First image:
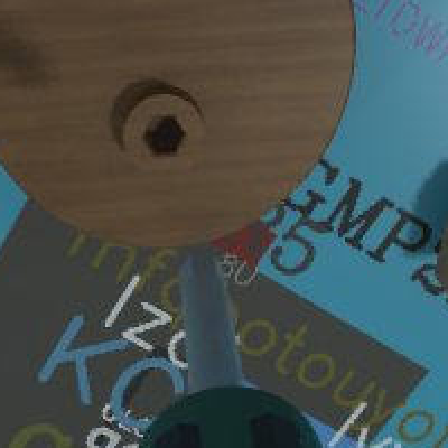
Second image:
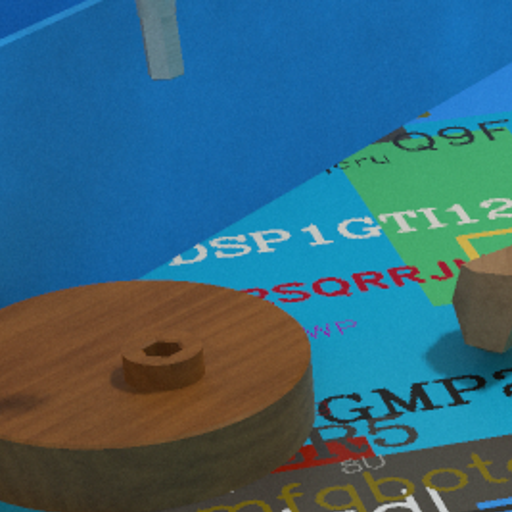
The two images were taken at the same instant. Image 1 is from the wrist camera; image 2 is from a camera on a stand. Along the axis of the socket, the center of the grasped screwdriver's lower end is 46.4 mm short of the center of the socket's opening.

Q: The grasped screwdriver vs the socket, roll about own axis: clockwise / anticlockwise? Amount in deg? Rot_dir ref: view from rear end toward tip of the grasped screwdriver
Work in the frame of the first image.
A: clockwise, 4.5°
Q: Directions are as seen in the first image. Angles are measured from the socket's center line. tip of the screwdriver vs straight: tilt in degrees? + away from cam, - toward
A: +4.8°
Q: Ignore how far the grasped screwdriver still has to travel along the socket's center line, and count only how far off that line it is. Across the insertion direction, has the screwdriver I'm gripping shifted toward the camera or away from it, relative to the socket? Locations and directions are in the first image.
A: It has shifted away from the camera.
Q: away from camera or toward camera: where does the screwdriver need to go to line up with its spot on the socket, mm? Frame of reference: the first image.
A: toward camera, 3.3 mm
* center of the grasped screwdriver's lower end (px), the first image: (201, 269)
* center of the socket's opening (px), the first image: (164, 136)
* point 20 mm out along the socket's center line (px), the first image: (166, 179)
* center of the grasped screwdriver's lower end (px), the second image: (166, 75)
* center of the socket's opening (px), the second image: (162, 347)
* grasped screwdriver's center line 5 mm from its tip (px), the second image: (161, 44)
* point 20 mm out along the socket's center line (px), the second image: (150, 235)
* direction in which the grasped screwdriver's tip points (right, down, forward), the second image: [0.08, 0.88, 0.46]
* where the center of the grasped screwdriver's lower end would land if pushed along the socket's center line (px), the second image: (192, 343)
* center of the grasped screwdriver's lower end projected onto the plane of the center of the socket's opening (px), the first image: (188, 153)
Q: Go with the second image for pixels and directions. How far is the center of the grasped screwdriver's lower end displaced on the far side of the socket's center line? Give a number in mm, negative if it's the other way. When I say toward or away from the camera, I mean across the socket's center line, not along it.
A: 0.4
